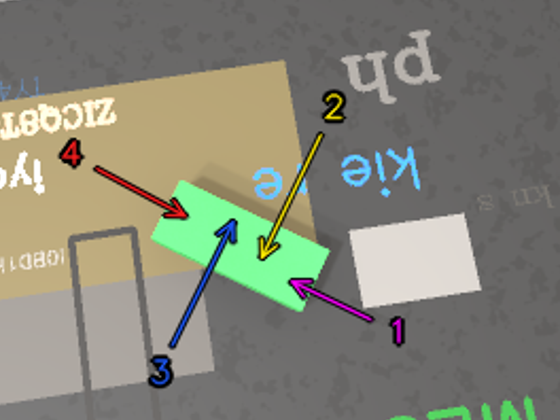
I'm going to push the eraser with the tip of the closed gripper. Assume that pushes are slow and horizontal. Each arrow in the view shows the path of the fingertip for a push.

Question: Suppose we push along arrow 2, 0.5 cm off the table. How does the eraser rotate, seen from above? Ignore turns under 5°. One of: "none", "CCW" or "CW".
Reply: CW
